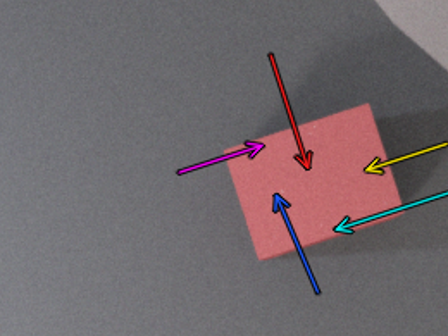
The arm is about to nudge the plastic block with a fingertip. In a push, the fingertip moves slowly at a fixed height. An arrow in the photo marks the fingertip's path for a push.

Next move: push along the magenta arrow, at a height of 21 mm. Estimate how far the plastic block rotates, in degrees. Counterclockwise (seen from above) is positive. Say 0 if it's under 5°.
-17
